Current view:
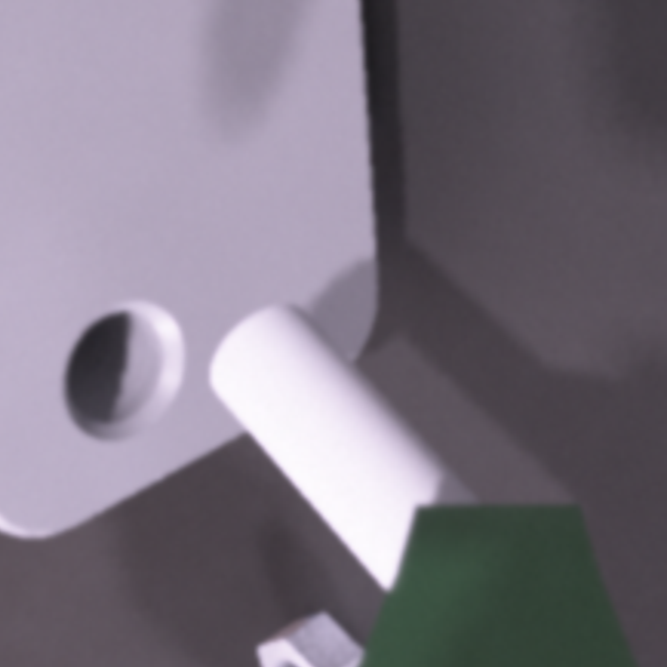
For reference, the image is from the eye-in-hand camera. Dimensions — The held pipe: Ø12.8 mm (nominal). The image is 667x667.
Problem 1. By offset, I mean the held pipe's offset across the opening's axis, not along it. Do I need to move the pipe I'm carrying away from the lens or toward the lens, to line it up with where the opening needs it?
I need to move it toward the lens.
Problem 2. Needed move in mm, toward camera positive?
2.8 mm
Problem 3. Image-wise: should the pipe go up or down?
Down
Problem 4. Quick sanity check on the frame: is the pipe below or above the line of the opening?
Above
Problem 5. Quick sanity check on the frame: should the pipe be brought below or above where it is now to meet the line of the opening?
Below
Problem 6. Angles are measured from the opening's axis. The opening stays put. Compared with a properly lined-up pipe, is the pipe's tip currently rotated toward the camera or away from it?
The tip is rotated 8° toward the camera.
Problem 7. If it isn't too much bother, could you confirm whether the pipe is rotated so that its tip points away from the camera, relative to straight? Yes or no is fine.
No
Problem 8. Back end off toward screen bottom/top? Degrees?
Toward screen bottom, 18°
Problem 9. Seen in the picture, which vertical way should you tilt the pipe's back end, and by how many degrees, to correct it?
Up, 18°
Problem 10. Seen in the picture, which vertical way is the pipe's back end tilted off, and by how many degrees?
Down, 18°
